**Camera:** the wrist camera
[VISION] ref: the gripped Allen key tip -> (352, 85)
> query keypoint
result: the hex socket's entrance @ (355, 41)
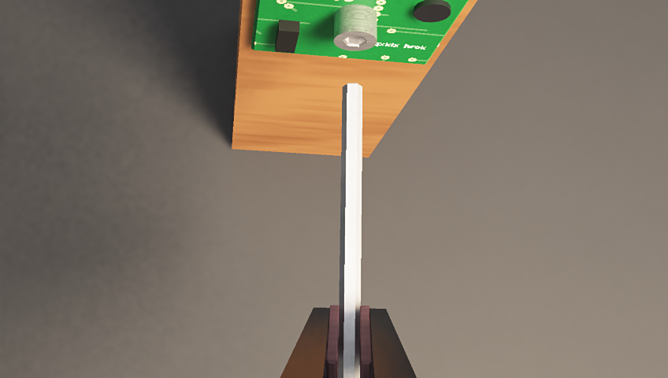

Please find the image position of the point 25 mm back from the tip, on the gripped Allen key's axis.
(350, 217)
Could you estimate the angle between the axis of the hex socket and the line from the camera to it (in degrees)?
63
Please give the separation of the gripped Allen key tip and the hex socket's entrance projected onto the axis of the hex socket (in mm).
9.4
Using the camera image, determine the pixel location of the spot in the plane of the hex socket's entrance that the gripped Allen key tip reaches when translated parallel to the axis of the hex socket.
(352, 39)
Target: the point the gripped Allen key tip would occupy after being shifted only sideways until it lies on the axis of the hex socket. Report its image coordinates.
(354, 87)
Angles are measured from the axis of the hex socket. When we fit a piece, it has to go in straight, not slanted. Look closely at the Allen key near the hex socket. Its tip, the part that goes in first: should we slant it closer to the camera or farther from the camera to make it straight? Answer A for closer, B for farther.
B
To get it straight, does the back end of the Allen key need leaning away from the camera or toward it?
Toward the camera
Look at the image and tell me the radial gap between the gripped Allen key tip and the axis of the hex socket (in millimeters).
0.8
